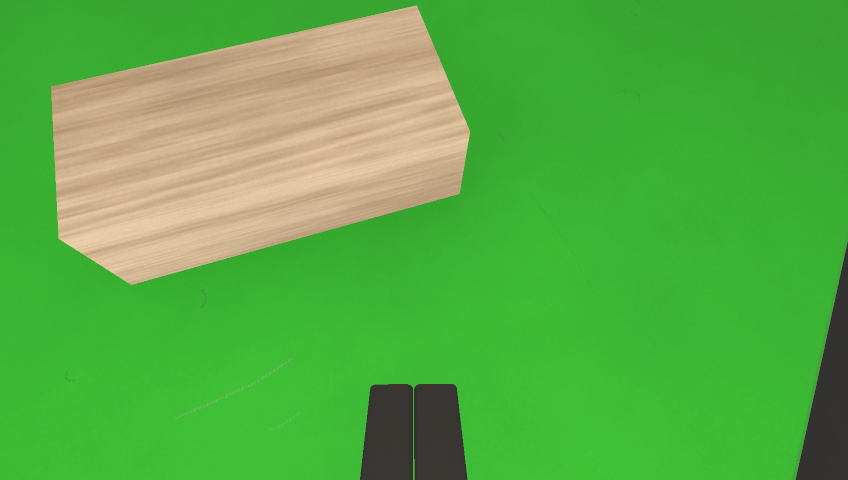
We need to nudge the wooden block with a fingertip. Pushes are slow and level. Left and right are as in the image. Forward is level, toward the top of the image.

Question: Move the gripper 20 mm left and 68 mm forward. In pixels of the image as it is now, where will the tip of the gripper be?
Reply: (335, 125)

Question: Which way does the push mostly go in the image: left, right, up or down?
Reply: up

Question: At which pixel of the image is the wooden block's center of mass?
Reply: (274, 145)

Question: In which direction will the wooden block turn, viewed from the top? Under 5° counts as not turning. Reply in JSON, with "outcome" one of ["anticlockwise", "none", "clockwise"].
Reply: {"outcome": "anticlockwise"}
